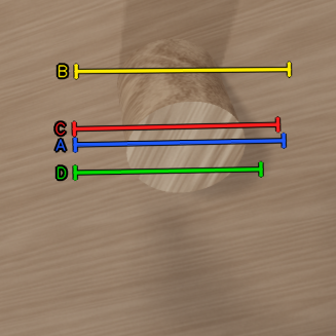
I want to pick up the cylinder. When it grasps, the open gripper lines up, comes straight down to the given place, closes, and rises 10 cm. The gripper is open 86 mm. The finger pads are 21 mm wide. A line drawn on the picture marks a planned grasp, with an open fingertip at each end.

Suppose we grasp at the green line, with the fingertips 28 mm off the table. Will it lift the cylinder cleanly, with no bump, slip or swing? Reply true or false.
false
